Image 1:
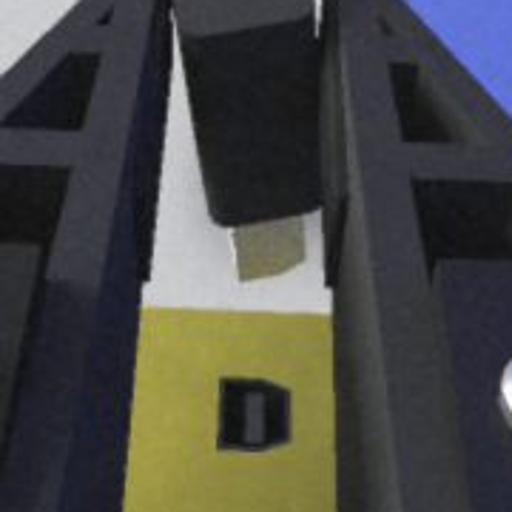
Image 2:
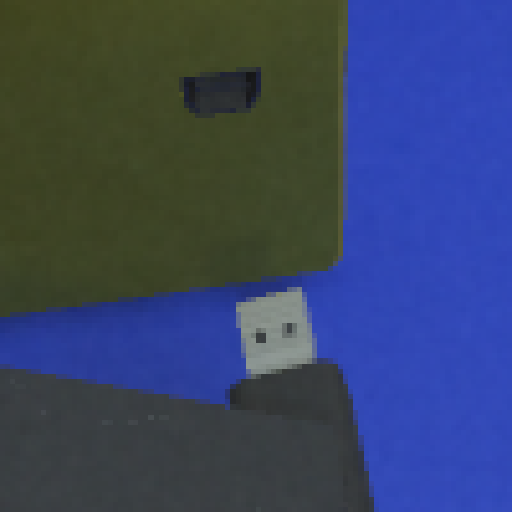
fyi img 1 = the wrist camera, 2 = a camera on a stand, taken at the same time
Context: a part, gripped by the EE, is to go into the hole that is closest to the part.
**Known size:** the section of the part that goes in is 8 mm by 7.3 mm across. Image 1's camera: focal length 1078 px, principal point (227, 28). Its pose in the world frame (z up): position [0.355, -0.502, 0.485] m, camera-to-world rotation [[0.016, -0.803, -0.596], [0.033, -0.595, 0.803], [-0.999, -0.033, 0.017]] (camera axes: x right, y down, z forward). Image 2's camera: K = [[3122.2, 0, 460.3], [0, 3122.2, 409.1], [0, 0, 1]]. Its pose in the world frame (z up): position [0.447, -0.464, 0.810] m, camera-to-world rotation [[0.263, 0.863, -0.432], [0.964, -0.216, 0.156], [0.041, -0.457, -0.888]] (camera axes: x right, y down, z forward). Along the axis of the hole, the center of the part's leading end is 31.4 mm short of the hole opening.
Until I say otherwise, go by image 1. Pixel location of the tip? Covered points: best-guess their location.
(266, 246)
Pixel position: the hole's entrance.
(254, 414)
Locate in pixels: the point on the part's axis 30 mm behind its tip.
(243, 34)
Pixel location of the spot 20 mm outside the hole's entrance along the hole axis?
(260, 321)
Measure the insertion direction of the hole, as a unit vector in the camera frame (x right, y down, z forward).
[-0.01, 0.75, 0.66]
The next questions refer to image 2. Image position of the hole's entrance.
(222, 92)
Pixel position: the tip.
(274, 310)
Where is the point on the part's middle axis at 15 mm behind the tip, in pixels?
(293, 413)
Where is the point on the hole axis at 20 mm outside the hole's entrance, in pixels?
(247, 229)
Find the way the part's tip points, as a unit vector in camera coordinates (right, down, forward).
[-0.19, -0.82, 0.53]
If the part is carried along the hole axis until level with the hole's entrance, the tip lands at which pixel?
(234, 92)
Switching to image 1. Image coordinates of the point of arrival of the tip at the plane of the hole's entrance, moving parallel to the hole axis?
(257, 403)
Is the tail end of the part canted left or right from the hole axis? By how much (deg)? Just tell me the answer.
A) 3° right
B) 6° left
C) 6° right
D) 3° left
B
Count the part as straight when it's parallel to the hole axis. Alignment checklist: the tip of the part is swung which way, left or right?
right
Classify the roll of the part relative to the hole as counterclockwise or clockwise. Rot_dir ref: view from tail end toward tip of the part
Counterclockwise
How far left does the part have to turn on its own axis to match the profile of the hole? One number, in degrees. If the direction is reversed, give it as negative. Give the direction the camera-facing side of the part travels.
11
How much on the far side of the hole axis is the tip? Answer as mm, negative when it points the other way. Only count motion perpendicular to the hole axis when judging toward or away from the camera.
1.5
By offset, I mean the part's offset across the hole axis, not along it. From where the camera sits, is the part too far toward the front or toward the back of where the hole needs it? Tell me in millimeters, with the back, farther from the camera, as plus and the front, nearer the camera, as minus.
+1.5 mm
